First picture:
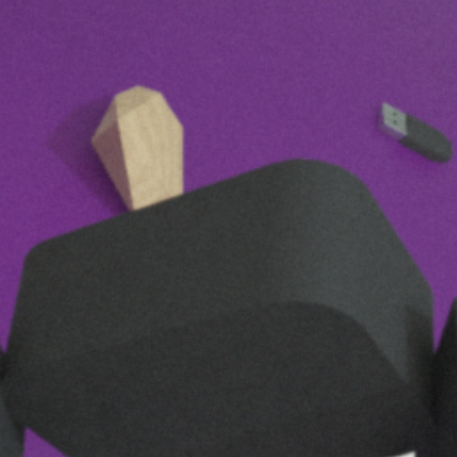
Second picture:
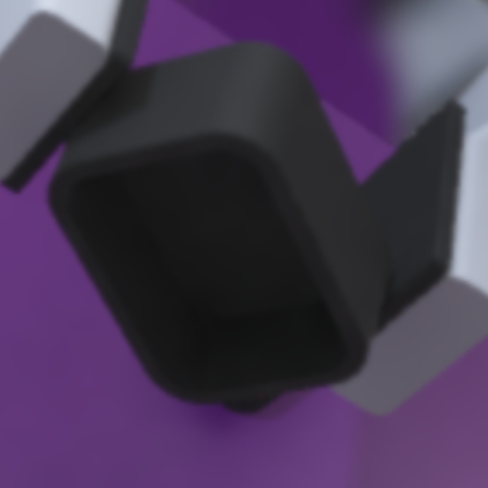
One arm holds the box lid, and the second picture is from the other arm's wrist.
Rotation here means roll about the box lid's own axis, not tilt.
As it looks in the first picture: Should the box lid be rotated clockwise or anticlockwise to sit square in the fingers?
Clockwise
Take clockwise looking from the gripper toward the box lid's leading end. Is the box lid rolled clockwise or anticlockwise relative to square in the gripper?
Anticlockwise
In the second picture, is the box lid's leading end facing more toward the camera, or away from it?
Toward
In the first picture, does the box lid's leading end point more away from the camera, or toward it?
Away
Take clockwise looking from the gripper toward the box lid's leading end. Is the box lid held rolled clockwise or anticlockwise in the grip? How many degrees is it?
Anticlockwise, 30 deg
